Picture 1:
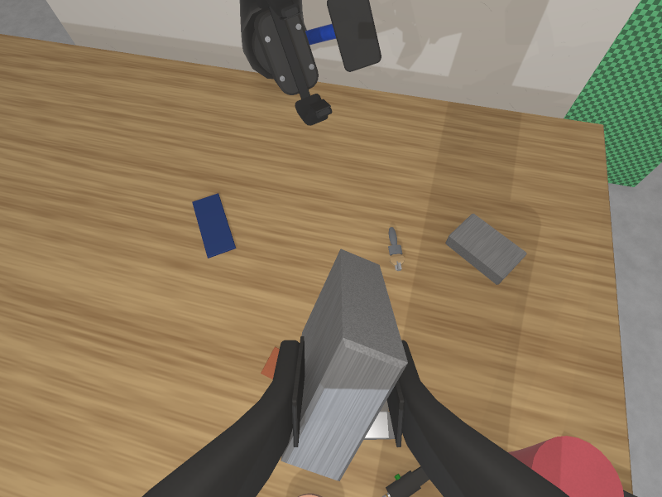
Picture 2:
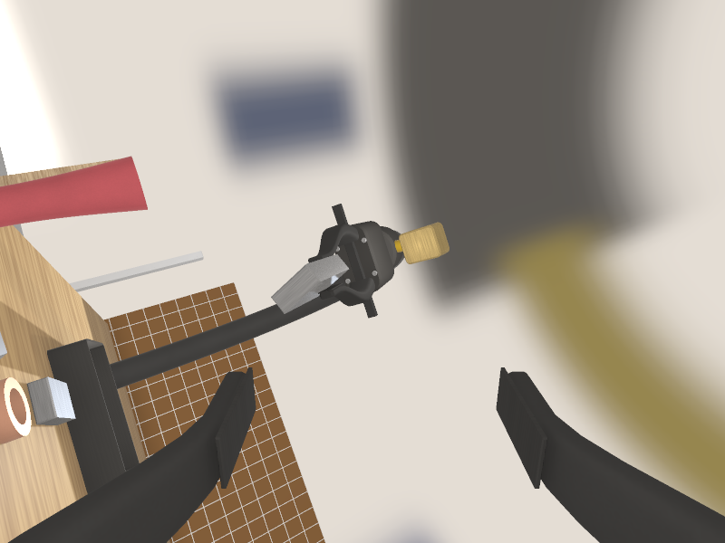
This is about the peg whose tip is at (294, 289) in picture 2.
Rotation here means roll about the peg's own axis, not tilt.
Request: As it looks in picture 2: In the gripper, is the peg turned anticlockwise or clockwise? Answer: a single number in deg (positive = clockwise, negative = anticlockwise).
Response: -23
